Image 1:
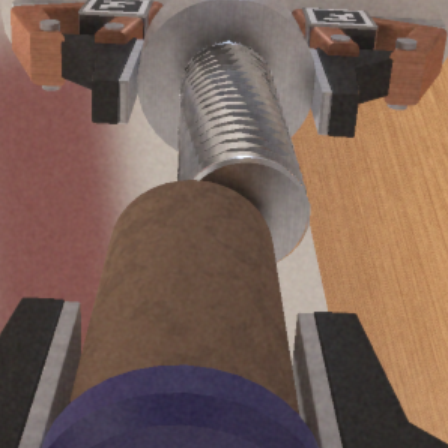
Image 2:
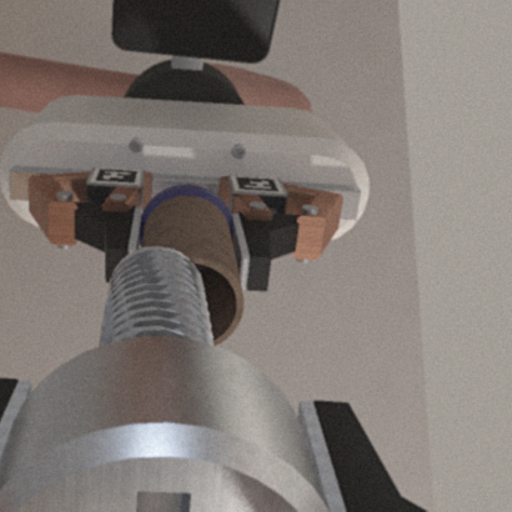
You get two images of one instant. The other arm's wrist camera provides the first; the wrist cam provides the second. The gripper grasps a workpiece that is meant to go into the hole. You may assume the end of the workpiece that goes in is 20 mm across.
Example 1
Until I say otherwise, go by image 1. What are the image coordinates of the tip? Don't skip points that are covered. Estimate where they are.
(244, 218)
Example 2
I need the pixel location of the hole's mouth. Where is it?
(191, 252)
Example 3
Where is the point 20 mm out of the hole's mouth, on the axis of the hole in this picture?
(194, 189)
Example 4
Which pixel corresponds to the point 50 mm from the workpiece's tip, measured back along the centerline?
(227, 89)
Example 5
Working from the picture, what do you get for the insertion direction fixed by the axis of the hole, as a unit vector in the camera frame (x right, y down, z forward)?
[-0.02, 0.32, -0.95]
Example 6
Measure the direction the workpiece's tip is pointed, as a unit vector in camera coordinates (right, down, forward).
[0.01, 0.36, -0.93]
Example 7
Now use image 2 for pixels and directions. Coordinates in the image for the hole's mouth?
(189, 306)
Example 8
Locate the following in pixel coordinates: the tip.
(156, 287)
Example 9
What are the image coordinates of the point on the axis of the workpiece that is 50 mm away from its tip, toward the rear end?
(156, 454)
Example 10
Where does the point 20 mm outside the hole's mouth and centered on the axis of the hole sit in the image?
(191, 360)
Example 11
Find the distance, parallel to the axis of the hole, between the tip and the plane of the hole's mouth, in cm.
0.2 cm
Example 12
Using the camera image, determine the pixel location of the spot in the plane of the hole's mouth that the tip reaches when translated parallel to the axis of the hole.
(156, 283)
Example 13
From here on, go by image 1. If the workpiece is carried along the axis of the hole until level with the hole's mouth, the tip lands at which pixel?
(245, 224)
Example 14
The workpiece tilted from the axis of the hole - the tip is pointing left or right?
Right
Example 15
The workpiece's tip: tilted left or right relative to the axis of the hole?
Right
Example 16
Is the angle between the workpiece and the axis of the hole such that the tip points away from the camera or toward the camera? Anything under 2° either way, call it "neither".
Away
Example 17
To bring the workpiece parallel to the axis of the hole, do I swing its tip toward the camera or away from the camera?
Toward
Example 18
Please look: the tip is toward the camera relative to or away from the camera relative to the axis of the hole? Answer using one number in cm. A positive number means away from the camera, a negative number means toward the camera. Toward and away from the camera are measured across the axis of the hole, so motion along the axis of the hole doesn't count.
-0.4
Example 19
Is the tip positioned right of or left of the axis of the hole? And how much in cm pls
Right, 0.8 cm
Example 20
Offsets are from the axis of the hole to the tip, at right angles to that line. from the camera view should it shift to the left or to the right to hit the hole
to the left
